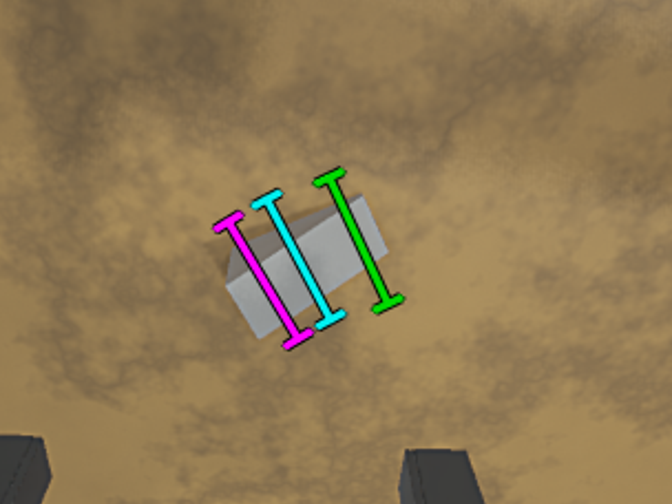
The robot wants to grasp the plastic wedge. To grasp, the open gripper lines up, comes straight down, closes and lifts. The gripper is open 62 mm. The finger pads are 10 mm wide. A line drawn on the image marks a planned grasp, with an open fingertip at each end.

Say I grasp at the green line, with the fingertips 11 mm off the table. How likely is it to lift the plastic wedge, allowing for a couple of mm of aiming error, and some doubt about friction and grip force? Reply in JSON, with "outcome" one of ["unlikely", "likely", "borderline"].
{"outcome": "unlikely"}
